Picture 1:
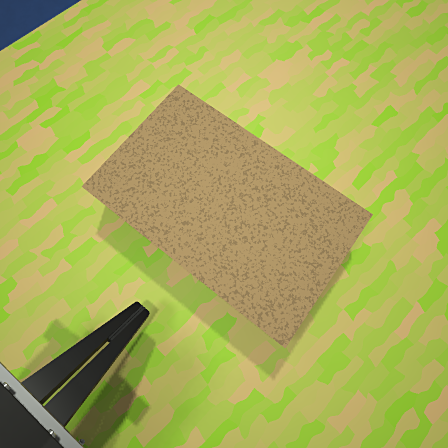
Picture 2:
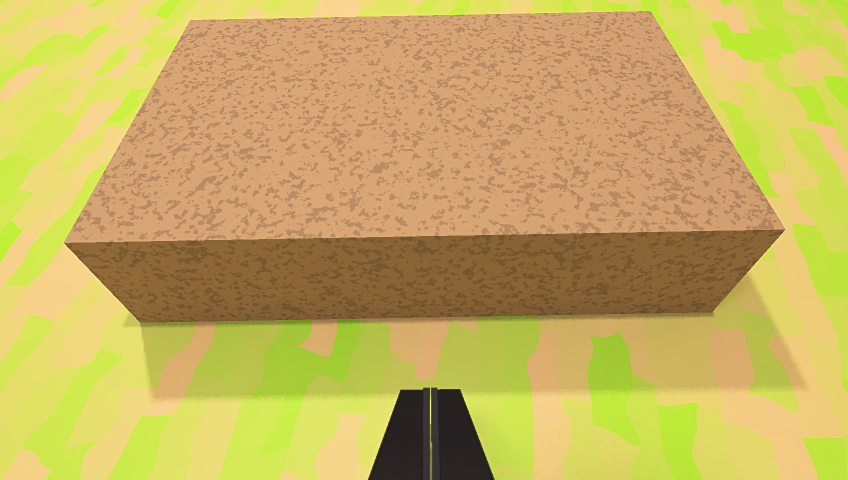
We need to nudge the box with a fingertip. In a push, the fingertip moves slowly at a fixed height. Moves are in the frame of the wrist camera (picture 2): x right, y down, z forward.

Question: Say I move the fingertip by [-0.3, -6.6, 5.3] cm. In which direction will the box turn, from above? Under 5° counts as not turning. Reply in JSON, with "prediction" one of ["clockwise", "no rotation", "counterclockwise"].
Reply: {"prediction": "no rotation"}

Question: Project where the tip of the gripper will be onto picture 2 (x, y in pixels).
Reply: [420, 165]

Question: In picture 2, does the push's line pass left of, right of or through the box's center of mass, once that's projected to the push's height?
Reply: Through it
